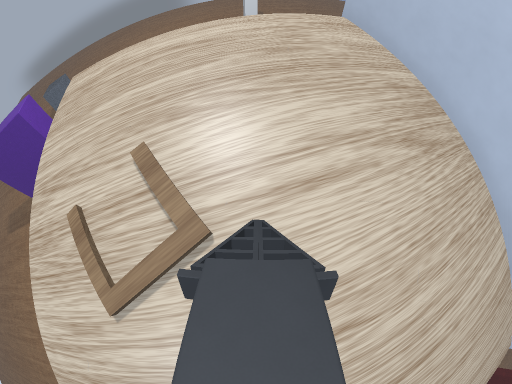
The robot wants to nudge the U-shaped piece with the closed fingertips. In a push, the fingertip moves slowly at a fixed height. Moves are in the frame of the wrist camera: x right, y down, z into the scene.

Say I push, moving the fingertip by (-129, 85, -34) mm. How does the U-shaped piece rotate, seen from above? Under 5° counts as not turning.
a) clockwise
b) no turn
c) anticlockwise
b

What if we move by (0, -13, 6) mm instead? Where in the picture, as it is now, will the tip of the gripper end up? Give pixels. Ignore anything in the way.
(257, 209)
